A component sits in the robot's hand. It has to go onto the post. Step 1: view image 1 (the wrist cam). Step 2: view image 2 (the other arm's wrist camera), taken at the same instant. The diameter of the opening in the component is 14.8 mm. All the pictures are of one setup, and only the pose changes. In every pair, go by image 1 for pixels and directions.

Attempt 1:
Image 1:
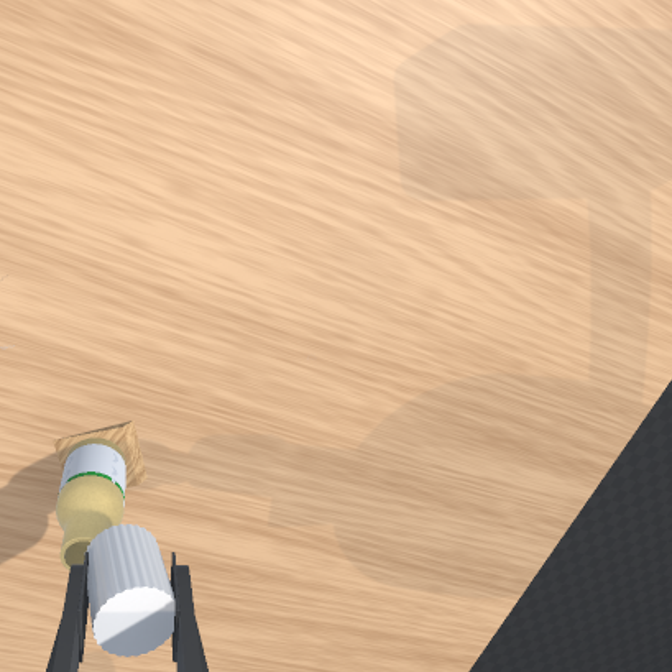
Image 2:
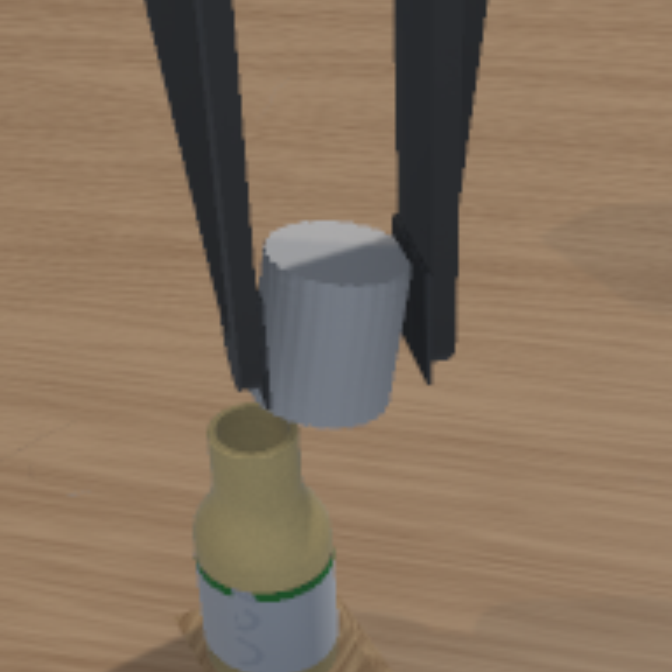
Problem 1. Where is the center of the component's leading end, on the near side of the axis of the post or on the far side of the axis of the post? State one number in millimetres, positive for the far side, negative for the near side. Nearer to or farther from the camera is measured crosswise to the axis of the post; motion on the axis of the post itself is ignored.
-3.6
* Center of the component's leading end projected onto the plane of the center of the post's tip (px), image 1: (122, 548)

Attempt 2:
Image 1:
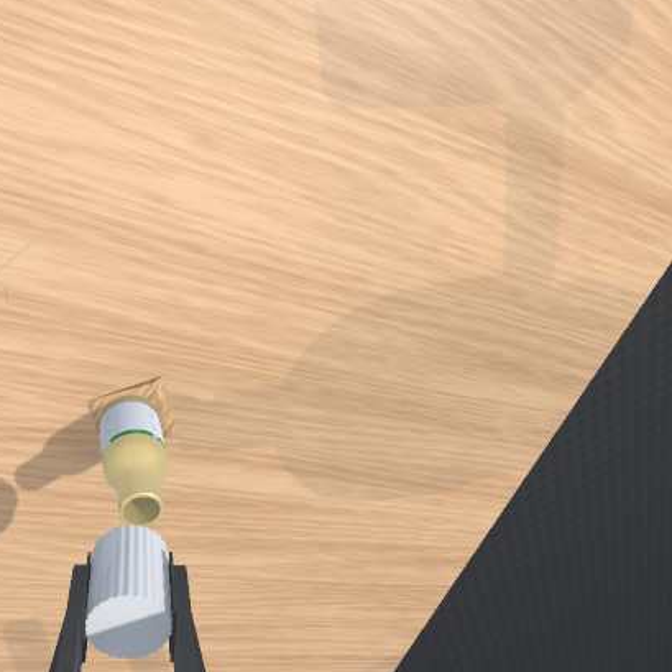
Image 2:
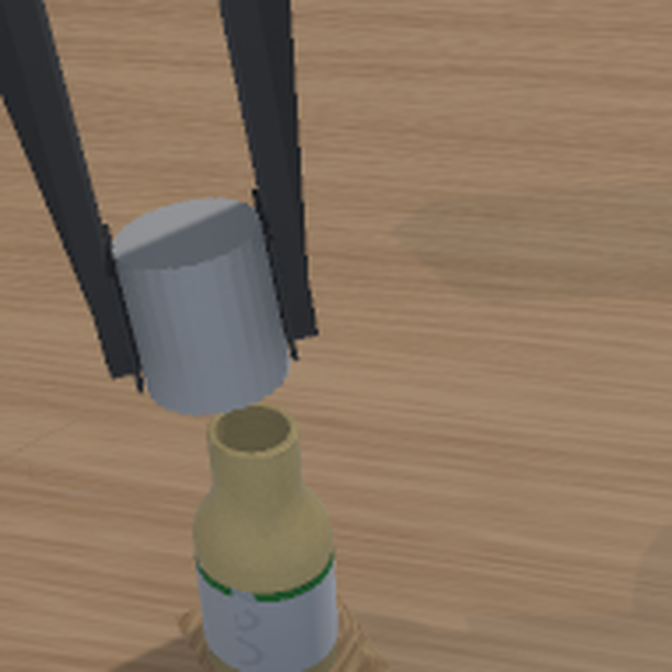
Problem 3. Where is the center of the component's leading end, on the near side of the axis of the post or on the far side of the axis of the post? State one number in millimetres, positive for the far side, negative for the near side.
2.4
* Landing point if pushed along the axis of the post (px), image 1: (126, 519)

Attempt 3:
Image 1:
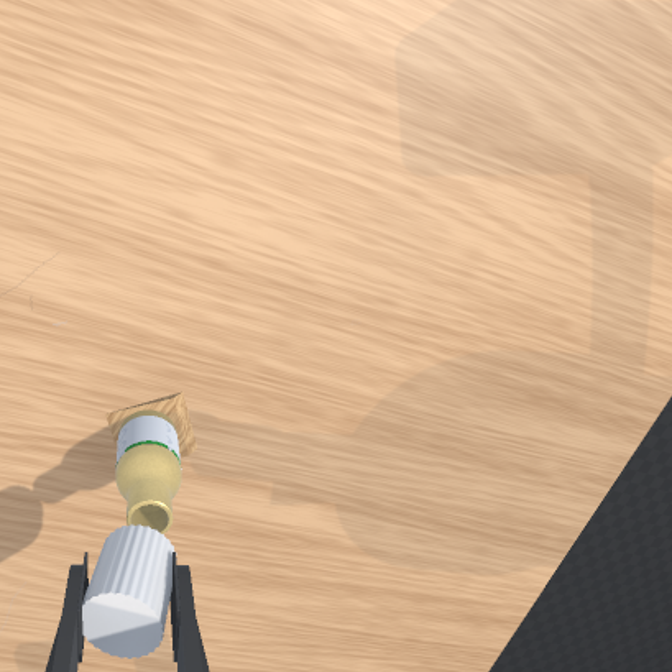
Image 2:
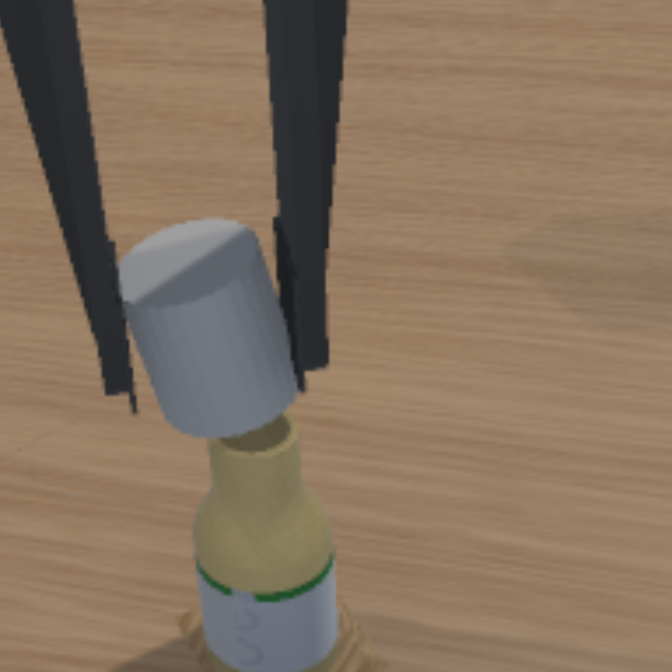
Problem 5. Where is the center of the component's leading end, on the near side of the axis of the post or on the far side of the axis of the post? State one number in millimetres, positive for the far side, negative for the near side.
3.1
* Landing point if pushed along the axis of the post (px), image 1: (139, 529)
